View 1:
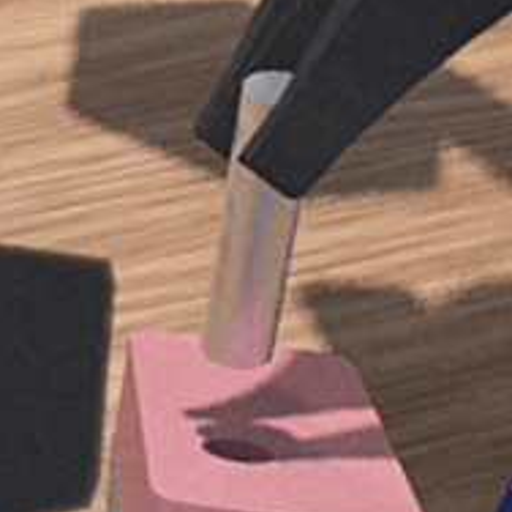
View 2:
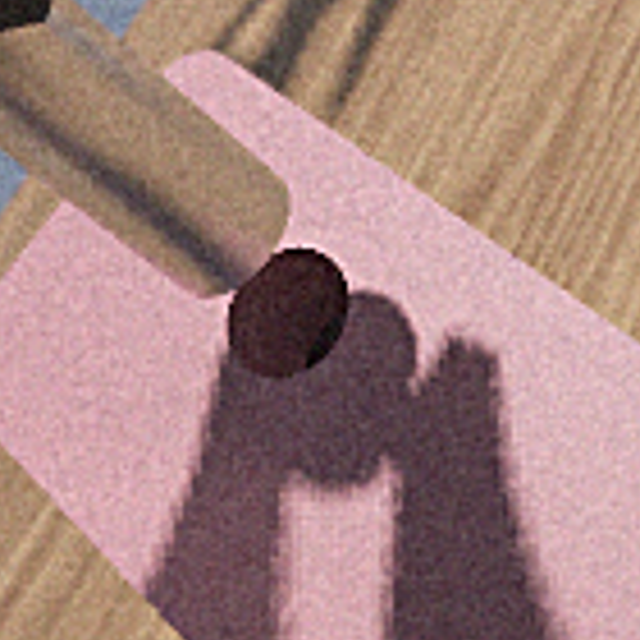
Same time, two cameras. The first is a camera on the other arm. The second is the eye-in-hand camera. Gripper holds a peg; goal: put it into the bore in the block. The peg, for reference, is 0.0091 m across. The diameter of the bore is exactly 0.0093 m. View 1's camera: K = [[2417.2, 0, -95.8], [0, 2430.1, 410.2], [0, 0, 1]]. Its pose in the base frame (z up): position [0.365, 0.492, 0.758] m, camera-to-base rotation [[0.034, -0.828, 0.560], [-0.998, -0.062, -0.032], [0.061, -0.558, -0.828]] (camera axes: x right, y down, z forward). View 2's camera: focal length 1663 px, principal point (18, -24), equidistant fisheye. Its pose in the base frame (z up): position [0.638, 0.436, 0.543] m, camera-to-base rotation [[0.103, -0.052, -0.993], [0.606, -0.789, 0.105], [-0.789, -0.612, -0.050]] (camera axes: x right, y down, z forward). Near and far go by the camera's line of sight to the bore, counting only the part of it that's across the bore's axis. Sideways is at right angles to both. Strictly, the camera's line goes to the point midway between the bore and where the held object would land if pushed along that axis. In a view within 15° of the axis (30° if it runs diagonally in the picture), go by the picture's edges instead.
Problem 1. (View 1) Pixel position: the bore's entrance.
(238, 451)
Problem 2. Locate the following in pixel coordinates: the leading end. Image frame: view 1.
(236, 349)
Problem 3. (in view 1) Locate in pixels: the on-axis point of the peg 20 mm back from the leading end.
(261, 207)
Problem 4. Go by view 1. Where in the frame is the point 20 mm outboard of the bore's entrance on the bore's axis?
(264, 295)
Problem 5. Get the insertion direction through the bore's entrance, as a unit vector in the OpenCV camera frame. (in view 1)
[-0.12, 0.95, 0.30]
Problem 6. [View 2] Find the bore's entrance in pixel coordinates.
(286, 312)
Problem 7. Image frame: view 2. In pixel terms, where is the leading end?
(232, 233)
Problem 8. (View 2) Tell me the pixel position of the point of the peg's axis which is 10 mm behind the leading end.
(122, 144)
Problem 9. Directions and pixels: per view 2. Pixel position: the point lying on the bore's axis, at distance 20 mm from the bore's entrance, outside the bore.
(127, 200)
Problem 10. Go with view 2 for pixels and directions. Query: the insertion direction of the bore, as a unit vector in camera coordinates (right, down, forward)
[0.58, 0.47, 0.66]
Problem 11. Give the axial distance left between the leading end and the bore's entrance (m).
0.0124
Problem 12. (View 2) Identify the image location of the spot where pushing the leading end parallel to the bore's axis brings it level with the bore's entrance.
(322, 300)
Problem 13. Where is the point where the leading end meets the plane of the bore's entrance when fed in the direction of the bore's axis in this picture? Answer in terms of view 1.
(220, 444)
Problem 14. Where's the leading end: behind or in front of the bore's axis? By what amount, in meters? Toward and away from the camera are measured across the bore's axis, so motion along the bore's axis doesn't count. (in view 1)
0.0014 m behind
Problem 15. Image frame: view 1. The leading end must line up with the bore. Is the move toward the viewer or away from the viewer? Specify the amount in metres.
0.0014 m toward
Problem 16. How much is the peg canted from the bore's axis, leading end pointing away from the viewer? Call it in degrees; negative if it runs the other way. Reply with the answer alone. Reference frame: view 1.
17
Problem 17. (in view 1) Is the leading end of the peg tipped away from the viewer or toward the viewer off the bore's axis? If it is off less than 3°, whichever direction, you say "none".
away
